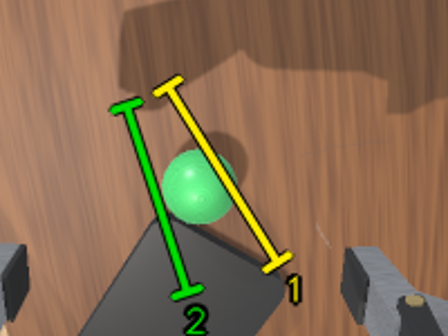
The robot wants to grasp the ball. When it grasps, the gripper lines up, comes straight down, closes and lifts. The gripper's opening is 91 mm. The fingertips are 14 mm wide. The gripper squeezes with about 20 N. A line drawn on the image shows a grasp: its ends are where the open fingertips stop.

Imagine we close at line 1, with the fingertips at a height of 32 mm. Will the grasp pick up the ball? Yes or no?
No
